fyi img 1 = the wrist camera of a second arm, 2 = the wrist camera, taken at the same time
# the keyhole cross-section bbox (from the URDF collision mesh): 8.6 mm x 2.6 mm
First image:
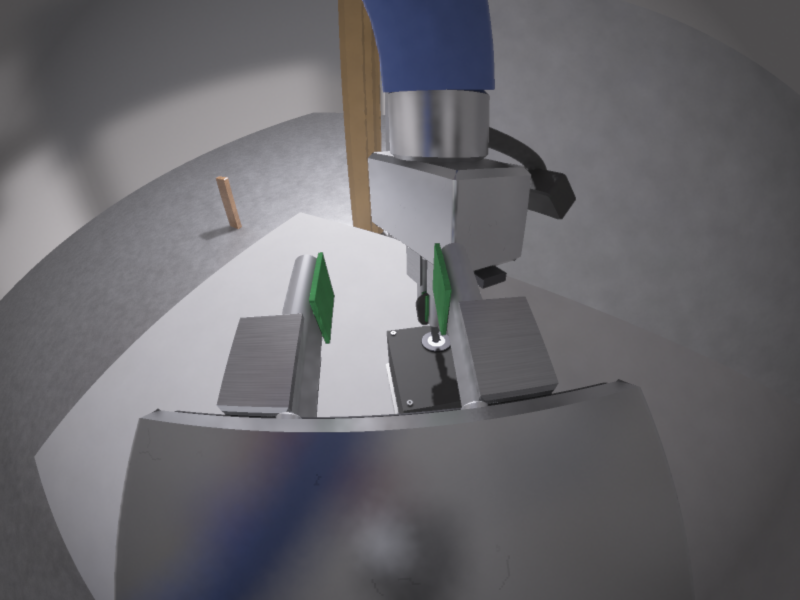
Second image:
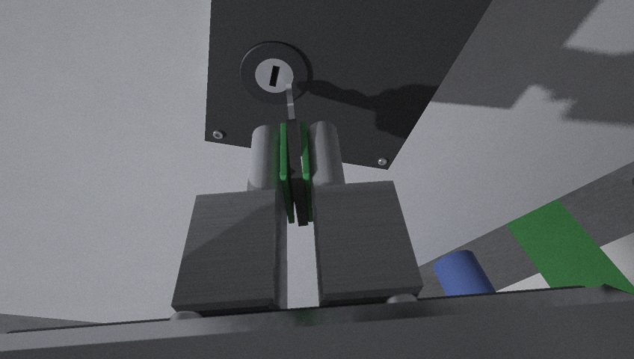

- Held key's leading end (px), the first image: [437, 342]
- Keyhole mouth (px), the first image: [436, 340]
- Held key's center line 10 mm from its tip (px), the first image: [436, 333]
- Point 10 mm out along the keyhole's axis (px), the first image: [436, 331]
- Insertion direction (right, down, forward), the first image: [0.03, 0.84, 0.55]
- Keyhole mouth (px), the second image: [274, 76]
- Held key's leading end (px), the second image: [288, 86]
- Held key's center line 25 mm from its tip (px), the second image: [293, 137]
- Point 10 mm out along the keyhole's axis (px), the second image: [273, 91]
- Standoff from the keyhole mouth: 3.1 mm
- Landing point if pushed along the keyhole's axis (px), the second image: [288, 81]
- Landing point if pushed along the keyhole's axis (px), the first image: [436, 345]
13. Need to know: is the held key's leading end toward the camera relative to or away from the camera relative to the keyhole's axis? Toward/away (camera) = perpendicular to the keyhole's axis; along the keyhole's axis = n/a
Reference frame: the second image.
Away
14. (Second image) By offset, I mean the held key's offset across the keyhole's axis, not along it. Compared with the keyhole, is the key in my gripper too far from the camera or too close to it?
It's too far from the camera.
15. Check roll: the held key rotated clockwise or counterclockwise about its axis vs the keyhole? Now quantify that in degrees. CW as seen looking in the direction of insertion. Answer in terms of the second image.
18° counterclockwise
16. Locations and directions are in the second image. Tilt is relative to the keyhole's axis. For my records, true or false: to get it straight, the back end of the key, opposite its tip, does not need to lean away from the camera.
True
